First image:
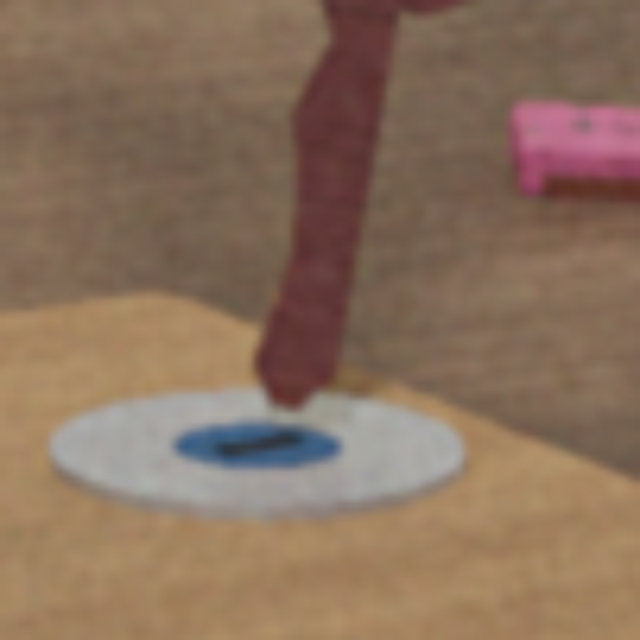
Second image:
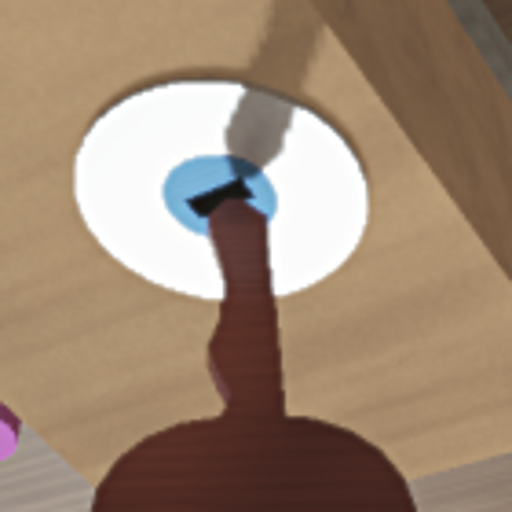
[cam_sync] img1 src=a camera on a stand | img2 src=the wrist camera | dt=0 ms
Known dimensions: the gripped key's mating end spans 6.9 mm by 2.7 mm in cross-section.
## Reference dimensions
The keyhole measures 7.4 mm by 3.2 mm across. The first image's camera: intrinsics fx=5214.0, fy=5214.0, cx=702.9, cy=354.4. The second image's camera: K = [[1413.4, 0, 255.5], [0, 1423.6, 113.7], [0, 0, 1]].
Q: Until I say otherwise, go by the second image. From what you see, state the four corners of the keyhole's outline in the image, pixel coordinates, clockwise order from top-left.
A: (183, 199), (240, 176), (257, 196), (199, 219)
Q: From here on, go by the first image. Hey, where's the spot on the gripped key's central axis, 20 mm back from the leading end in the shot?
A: (328, 148)
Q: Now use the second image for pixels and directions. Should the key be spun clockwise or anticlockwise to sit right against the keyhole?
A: anticlockwise
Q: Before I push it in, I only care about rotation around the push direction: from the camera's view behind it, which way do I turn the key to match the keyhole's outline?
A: Counterclockwise
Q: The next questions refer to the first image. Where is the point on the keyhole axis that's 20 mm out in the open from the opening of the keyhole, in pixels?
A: (261, 188)
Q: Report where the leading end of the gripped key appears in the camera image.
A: (283, 407)
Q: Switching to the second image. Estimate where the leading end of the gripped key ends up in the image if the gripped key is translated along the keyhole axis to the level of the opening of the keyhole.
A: (237, 191)
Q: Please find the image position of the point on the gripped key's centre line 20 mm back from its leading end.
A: (242, 342)
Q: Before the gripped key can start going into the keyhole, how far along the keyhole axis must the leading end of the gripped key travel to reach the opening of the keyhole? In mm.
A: 2.8 mm
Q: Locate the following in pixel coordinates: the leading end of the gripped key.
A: (234, 209)
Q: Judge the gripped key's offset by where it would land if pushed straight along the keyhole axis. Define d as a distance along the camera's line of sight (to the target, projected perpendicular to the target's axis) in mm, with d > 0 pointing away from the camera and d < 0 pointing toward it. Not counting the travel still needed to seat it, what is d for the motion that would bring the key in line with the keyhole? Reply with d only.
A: 1.4
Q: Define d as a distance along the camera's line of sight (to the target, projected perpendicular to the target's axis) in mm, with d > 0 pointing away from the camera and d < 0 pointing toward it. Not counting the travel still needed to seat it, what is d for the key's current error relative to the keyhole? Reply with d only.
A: -1.4
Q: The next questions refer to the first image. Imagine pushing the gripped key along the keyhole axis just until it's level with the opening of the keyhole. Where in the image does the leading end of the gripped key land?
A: (283, 442)
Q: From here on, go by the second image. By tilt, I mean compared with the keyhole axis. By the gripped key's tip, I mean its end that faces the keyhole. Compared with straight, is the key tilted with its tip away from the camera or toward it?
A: It's tilted with its tip away from the camera.
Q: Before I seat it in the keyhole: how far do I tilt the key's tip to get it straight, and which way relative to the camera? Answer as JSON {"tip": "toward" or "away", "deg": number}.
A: {"tip": "toward", "deg": 7}
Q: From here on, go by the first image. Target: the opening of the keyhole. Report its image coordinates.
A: (257, 446)
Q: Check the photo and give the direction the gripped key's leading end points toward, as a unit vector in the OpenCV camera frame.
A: [-0.18, 0.97, 0.14]
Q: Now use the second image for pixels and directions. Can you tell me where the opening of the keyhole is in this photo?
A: (219, 198)
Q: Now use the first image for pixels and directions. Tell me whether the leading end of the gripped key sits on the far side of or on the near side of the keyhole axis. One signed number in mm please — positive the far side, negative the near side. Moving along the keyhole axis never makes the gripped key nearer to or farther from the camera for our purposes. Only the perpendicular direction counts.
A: 1.2
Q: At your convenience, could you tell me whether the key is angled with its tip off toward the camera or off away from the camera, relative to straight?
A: Toward
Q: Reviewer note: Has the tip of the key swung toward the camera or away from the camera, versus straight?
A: The tip has swung 6° toward the camera.
